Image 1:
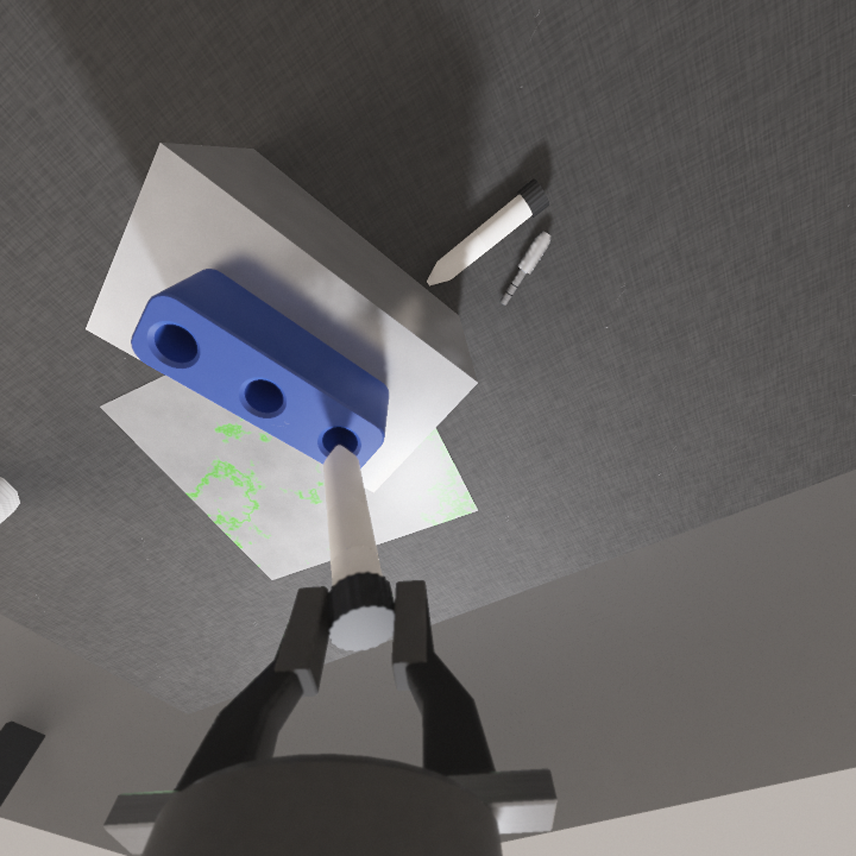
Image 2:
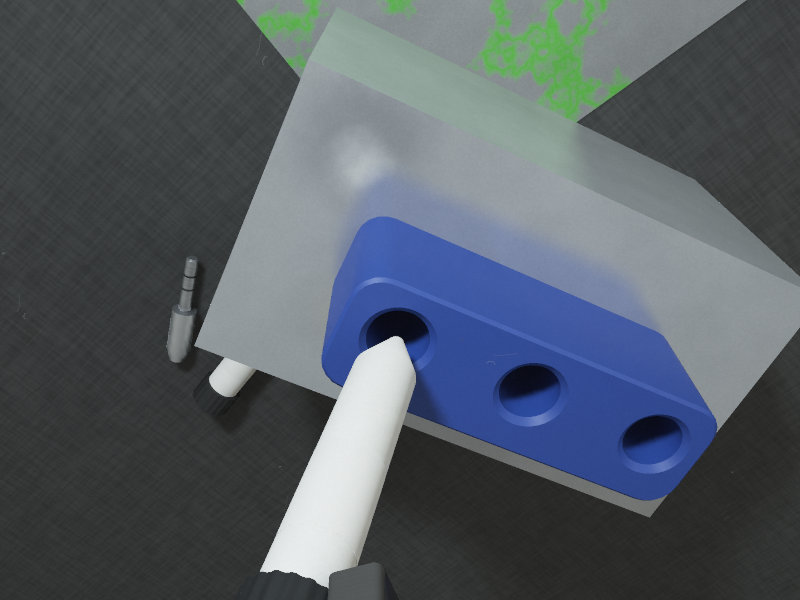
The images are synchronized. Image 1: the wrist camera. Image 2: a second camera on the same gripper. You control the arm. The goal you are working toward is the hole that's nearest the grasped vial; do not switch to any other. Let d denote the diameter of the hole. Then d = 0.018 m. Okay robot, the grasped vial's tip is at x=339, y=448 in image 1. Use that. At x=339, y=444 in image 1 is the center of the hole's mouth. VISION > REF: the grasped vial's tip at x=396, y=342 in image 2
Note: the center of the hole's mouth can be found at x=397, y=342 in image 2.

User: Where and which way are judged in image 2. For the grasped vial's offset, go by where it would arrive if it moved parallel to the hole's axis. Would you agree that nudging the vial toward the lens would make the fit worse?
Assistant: Yes

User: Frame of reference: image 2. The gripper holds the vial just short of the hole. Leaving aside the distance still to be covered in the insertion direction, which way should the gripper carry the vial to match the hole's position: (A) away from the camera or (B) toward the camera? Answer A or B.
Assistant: A

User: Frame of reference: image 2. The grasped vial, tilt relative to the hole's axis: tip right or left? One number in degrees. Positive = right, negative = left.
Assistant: +12

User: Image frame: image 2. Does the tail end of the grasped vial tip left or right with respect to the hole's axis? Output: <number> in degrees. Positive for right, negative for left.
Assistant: -12

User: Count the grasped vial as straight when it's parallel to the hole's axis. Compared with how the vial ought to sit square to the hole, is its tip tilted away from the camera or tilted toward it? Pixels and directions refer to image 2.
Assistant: Toward it

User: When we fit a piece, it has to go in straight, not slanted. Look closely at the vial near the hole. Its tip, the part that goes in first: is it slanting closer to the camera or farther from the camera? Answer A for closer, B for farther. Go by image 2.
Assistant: A
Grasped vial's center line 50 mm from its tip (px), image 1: x=348, y=515
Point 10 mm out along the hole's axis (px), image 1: x=336, y=455
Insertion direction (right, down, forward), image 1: [-0.03, -0.53, 0.85]
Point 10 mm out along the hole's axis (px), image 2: x=398, y=361
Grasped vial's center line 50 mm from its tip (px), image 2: x=348, y=466
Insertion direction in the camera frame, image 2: [-0.01, -0.45, 0.89]
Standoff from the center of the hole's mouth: 2.2 mm
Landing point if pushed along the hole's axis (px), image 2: x=396, y=338
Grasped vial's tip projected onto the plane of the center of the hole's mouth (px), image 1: x=339, y=446

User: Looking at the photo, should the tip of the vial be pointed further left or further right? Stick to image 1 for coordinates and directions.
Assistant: It should be pointed further right.

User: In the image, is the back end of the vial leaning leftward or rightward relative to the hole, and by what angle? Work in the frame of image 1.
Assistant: Rightward, 12°

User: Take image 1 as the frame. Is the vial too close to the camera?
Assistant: No.
